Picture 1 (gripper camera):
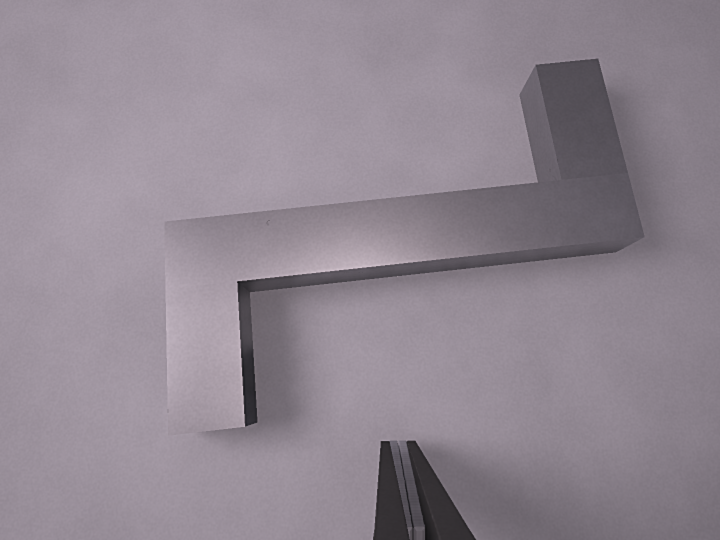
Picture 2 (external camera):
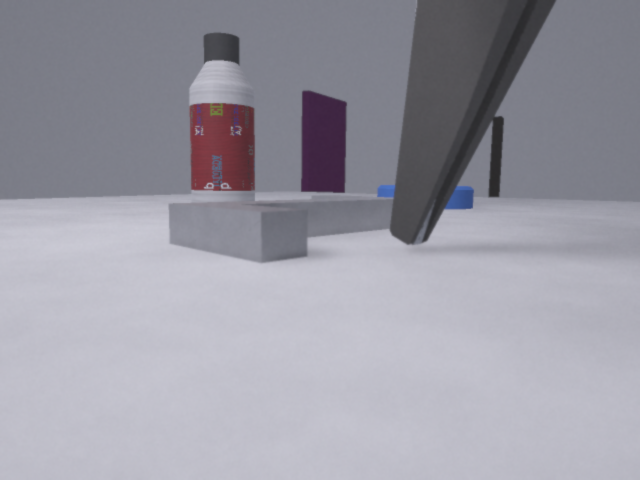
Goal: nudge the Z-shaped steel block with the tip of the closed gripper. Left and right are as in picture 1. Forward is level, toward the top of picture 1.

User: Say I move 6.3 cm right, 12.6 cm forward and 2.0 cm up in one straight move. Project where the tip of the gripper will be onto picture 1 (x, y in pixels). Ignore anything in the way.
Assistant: [613, 4]

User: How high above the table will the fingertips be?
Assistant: 2.4 cm

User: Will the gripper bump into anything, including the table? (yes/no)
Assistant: yes
